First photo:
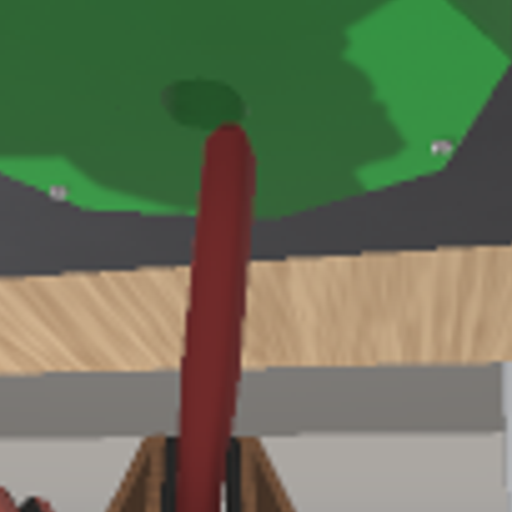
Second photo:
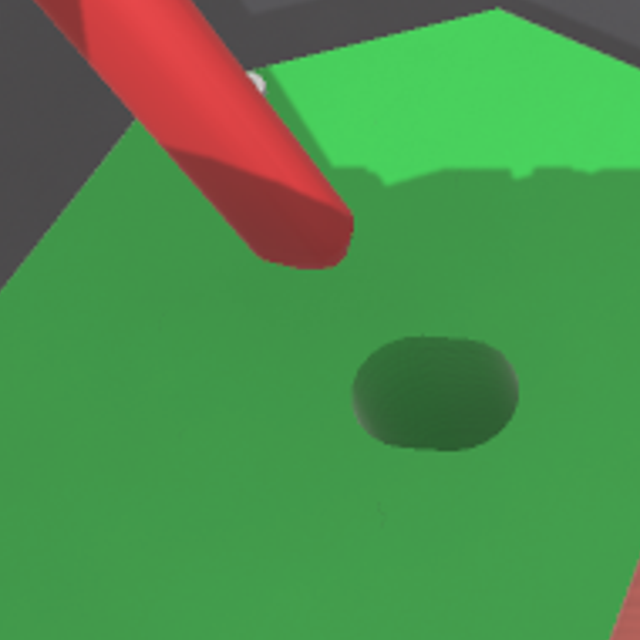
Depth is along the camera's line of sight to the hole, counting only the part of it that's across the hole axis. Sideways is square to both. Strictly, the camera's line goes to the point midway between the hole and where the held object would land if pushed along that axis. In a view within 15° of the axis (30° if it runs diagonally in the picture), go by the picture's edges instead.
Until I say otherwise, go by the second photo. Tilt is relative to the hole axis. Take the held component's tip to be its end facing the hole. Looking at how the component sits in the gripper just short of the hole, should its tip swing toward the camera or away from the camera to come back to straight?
Its tip should swing 6° away from the camera.
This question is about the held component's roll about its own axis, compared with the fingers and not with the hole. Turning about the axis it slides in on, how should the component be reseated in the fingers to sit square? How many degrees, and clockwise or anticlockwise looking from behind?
16 degrees clockwise
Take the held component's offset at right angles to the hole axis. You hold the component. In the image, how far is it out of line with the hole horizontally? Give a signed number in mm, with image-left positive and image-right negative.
+6 mm
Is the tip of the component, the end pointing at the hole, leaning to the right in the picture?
Yes
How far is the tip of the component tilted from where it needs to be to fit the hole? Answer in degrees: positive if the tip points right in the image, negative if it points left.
+10°
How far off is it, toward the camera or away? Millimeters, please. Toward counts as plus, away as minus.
-15 mm
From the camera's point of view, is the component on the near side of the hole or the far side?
The far side.
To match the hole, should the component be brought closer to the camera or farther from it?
Closer
